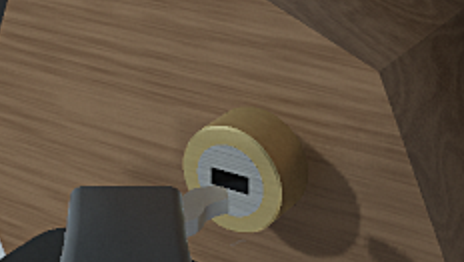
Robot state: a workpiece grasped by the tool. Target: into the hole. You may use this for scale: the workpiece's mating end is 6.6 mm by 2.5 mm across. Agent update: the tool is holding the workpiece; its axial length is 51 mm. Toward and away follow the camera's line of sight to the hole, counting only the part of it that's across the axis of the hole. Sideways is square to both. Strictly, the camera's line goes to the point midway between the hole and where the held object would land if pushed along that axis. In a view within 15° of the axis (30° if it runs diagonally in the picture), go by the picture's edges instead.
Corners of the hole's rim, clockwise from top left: (210, 166), (249, 177), (249, 195), (211, 183)
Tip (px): (220, 194)
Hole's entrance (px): (229, 180)

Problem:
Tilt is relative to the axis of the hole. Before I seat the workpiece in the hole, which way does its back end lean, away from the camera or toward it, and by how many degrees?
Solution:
Toward the camera, by 5 degrees.

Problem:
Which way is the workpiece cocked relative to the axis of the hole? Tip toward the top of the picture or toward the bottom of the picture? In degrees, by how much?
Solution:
0°

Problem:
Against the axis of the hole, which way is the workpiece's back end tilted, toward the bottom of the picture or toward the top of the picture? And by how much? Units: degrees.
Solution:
0°
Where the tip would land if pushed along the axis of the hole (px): (244, 175)
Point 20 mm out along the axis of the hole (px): (158, 233)

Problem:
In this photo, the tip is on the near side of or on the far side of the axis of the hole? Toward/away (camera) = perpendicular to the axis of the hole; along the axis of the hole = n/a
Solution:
Near side

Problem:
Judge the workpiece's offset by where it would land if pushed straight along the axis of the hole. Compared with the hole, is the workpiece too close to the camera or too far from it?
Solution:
Too close
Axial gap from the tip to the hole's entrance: 7 mm
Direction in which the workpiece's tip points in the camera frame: [0.54, -0.25, 0.80]
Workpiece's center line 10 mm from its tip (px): (188, 218)
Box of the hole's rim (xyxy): [210, 166, 249, 195]
